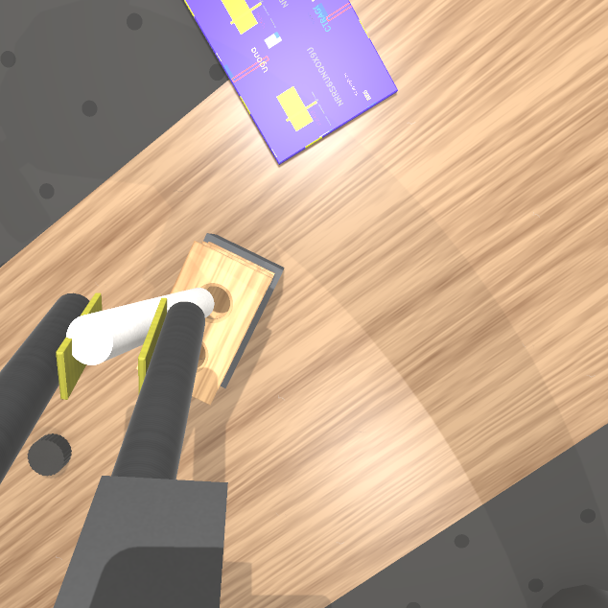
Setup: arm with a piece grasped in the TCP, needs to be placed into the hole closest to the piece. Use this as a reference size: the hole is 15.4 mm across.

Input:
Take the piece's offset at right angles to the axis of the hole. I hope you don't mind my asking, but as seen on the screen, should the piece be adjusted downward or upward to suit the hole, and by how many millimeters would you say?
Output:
Downward, 1 mm
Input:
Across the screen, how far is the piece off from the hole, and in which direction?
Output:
5 mm to the left
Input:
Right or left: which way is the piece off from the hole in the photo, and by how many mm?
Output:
Left, 5 mm
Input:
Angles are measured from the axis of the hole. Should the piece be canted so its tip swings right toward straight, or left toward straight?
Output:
Left
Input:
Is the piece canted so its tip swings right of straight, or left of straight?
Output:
Right
